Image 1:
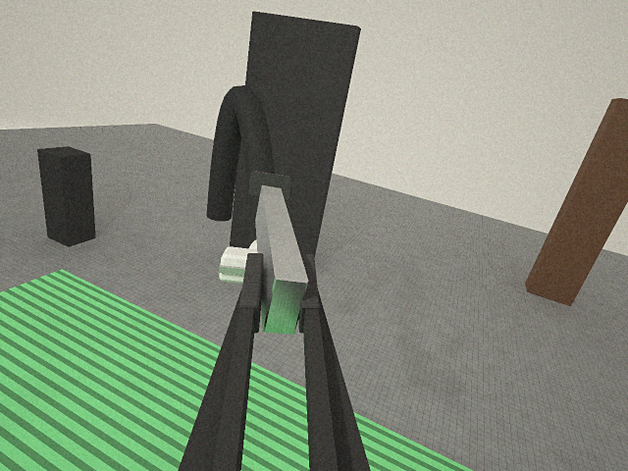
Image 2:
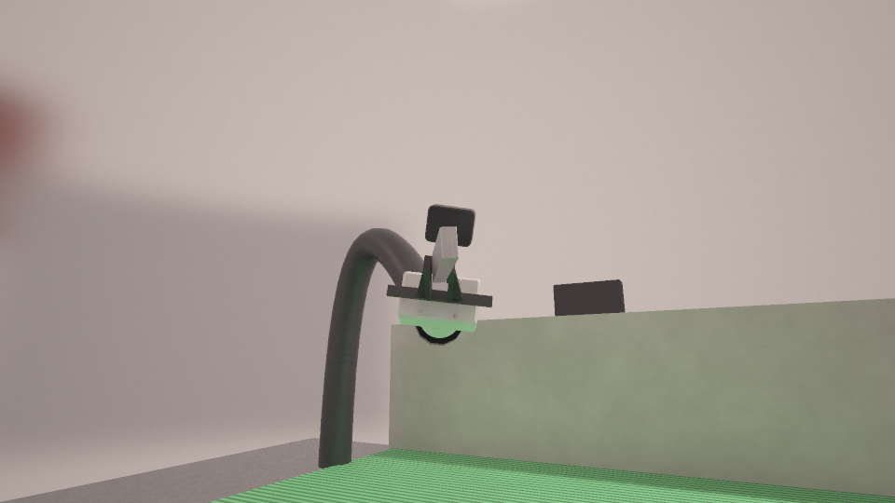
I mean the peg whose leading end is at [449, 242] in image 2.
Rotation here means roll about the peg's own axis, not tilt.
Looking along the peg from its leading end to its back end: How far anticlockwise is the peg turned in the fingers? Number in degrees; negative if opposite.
10
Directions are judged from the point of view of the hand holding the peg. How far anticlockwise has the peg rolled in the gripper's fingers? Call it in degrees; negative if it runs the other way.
-10
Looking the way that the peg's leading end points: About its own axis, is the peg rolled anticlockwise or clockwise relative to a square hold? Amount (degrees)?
Clockwise, 10 degrees
